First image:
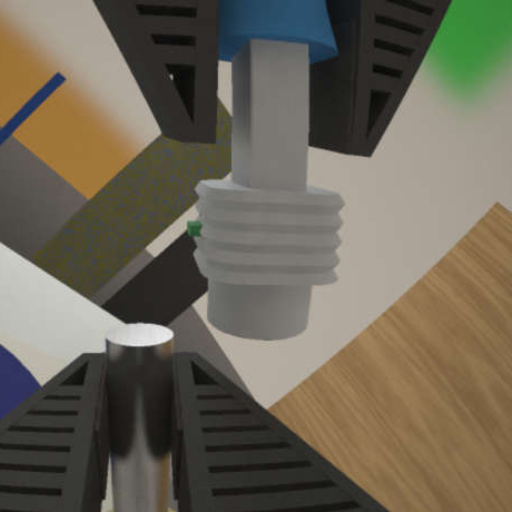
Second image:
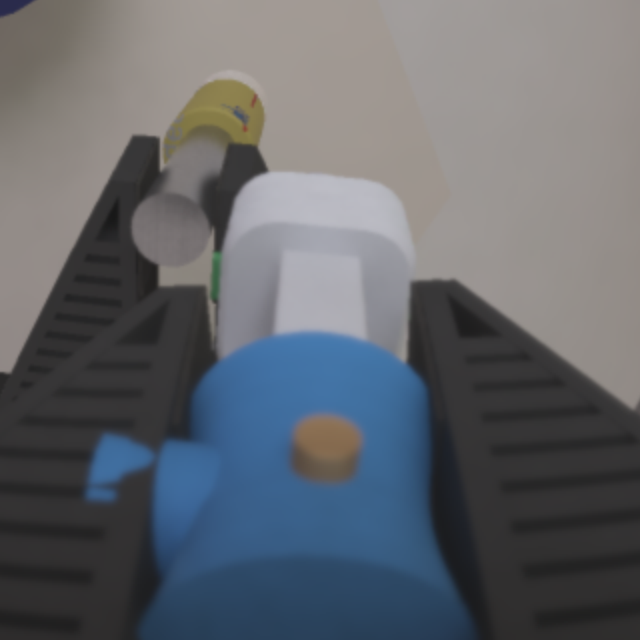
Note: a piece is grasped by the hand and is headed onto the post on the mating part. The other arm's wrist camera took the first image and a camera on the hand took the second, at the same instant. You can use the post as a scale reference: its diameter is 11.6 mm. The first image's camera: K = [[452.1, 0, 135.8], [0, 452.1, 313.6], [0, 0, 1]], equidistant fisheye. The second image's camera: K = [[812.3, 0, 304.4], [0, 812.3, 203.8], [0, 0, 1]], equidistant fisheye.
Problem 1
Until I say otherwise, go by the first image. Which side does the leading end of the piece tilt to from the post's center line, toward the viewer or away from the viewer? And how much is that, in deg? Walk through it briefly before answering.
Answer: If it were straight, the piece would be seen about 73° from end-on
It's seen about 69° from end-on
Its rear end leans 73 - 69 = 4° toward the viewer, so its leading end points away from the viewer
So: 4° away

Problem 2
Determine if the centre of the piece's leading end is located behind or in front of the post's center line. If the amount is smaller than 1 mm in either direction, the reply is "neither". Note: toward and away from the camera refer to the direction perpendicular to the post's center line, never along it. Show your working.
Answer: The first image: leading end at (257, 320), post at (139, 334)
The second image: leading end at (315, 232), post at (170, 230)
Let g be the gap along the axis, d the offset away from the first image's camera, and s the offset to the right in the first image
s ≈ 20.5 mm
In the first image it looks 2.1 mm out along the axis: 0.94 g + 0.33 d - 0.05 s = 2.1
In the second image it looks -8.6 mm out along the axis: 0.39 g - 0.89 d - 0.24 s = -8.6
Solving: g = 1.6 mm, d = 4.8 mm
So: behind
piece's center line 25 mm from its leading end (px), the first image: (265, 177)
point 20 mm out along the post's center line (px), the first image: (137, 215)
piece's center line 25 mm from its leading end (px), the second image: (313, 322)
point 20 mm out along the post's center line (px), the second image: (143, 286)
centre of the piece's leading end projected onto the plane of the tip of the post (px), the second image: (315, 228)
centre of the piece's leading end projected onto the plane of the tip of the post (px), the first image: (256, 328)

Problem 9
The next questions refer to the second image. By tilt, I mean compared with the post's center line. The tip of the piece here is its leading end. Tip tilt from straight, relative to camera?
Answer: 4° toward the camera.

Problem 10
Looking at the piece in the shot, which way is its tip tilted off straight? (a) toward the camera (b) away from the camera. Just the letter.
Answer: a

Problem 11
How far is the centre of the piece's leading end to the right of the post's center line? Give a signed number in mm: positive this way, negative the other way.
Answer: 20.3

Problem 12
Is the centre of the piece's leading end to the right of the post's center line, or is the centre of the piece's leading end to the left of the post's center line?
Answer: right
